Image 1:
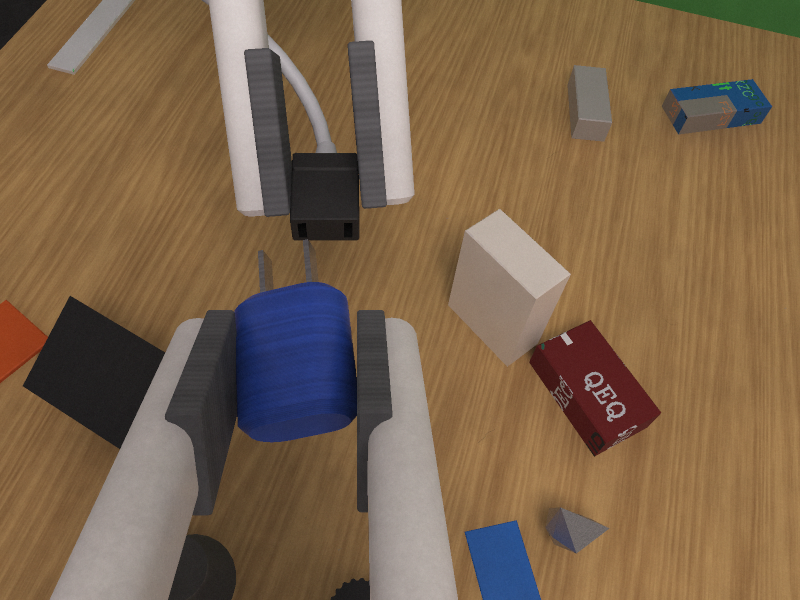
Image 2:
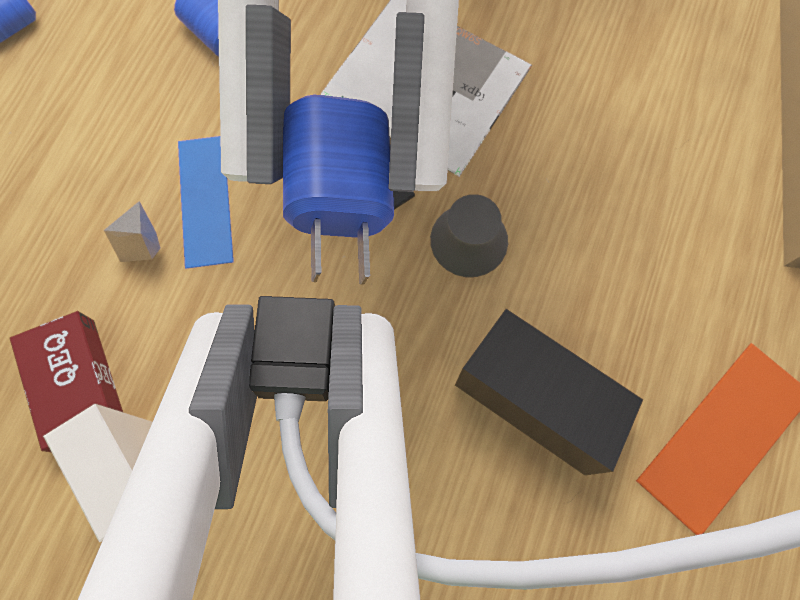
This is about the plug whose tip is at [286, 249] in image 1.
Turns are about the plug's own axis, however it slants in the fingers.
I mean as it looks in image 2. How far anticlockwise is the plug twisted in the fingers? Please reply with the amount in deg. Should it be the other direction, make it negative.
-16

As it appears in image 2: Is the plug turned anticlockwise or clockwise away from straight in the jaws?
clockwise

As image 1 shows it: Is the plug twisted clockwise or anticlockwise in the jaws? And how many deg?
16° anticlockwise

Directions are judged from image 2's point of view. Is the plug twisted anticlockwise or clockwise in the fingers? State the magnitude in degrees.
16° clockwise
